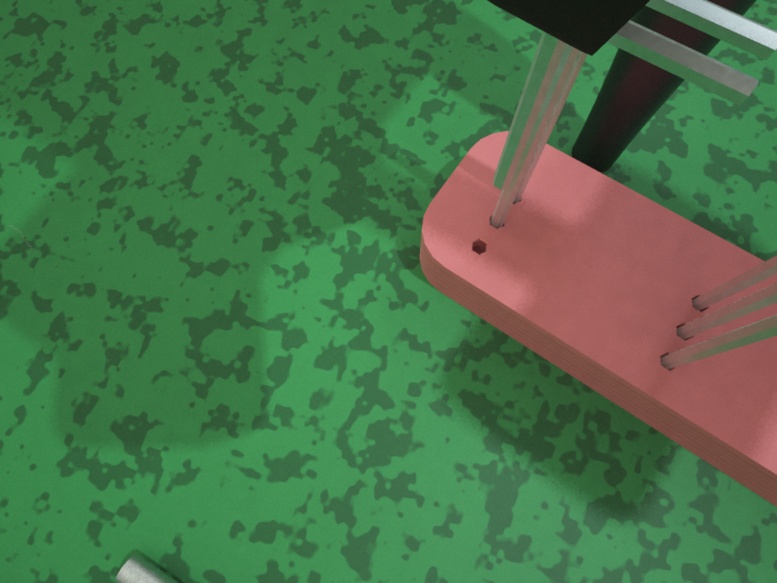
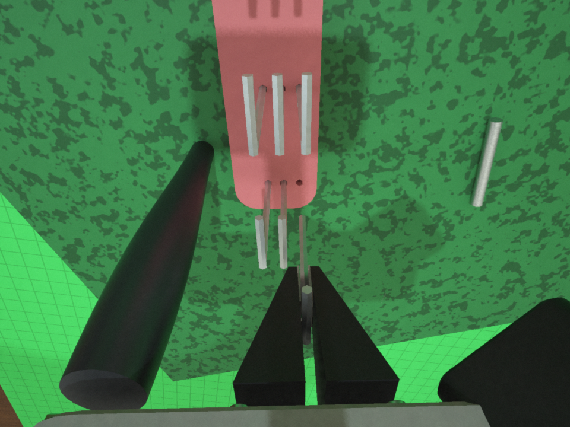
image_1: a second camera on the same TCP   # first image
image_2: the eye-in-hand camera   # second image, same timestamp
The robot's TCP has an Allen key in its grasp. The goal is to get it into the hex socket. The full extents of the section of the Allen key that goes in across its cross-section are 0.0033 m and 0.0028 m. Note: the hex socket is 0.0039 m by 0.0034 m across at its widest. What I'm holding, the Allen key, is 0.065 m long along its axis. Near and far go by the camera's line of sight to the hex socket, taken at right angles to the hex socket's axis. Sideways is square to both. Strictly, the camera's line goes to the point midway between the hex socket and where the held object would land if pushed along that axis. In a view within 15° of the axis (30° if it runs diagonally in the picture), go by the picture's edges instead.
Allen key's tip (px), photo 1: (500, 182)
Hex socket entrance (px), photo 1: (479, 246)
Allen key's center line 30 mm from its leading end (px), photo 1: (548, 53)
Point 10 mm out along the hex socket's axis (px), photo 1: (486, 228)
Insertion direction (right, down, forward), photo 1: [0.03, 0.31, 0.95]
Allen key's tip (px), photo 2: (302, 217)
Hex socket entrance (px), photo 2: (299, 182)
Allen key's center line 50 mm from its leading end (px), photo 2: (305, 304)
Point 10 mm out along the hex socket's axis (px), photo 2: (300, 193)
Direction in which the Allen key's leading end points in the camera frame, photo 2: [0.02, -0.59, 0.81]
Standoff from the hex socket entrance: 29.3 mm
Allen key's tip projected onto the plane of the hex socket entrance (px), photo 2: (299, 183)
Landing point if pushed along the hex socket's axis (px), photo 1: (477, 246)
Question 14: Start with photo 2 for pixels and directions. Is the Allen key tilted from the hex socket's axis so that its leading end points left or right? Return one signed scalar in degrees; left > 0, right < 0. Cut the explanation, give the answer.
-1
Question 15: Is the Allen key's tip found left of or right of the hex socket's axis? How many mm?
Right, 0.3 mm
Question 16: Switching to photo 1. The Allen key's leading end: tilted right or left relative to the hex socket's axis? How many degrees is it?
0°
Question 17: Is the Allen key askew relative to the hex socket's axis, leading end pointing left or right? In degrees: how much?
0°
